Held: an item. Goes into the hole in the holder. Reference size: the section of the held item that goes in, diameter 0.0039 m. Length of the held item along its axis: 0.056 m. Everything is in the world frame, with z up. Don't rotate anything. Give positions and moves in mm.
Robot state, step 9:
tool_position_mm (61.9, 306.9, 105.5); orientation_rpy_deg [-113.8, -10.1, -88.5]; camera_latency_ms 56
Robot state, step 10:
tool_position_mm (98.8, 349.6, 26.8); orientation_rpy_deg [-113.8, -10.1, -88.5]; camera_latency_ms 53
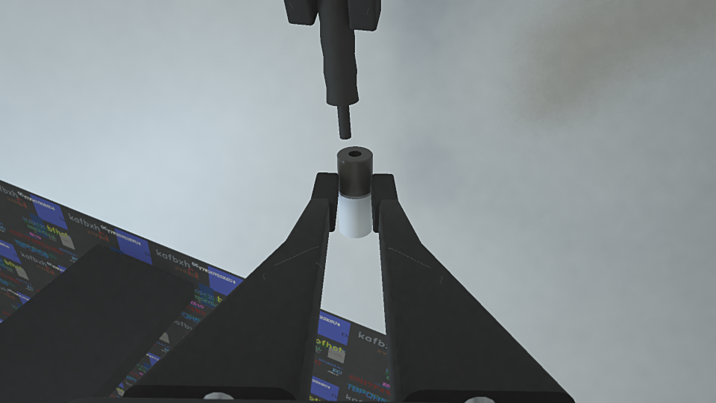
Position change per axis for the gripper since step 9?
(36.9, 42.7, -78.7)

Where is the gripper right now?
(98.8, 349.6, 26.8)
